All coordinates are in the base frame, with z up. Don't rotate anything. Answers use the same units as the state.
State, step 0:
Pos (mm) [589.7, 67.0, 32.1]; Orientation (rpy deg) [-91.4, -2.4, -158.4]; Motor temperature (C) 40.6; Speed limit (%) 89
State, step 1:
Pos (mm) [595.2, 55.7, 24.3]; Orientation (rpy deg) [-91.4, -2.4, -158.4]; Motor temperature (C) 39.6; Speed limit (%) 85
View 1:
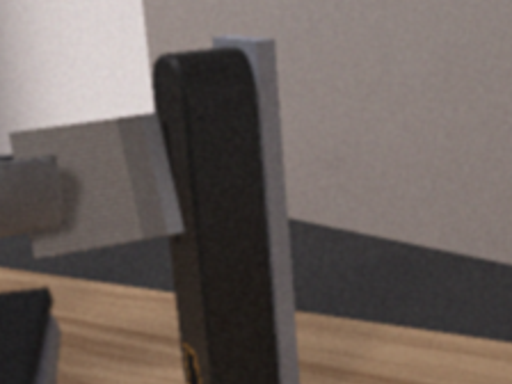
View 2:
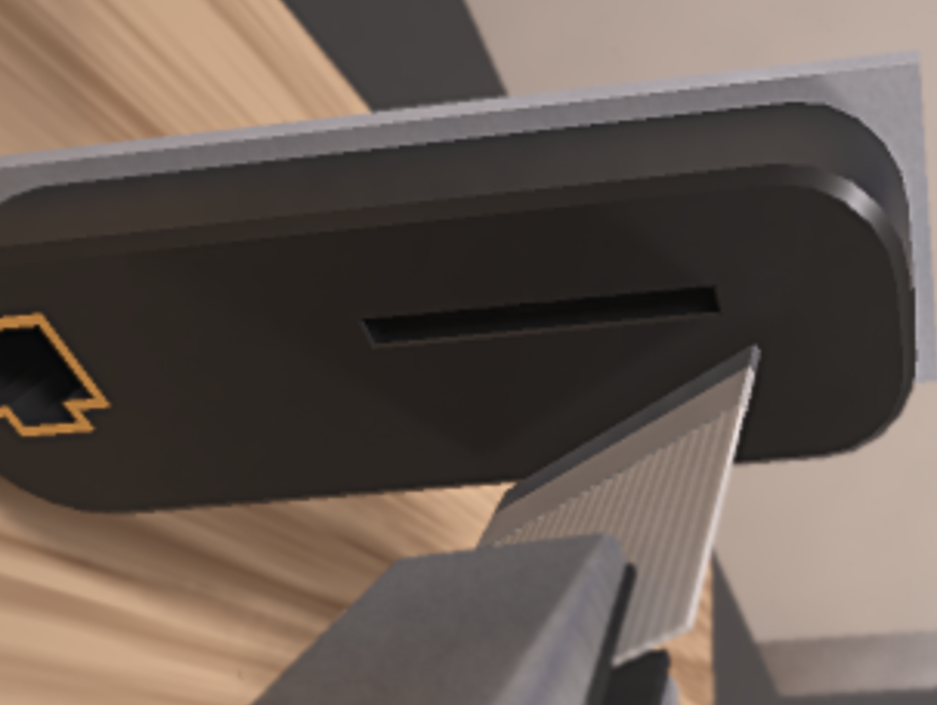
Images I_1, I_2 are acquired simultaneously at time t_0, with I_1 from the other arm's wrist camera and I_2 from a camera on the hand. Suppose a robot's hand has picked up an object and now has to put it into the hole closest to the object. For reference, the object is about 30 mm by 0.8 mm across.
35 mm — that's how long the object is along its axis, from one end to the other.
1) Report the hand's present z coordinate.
24.3
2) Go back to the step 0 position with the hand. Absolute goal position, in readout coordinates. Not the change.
[589.7, 67.0, 32.1]
